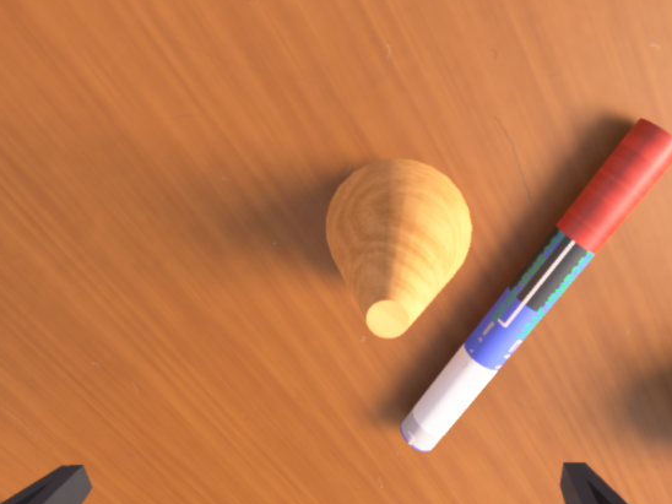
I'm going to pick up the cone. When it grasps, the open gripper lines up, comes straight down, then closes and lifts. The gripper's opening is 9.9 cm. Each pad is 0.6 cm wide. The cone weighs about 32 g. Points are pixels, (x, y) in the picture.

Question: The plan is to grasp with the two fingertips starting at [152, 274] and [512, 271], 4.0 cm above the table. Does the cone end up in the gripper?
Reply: Yes.
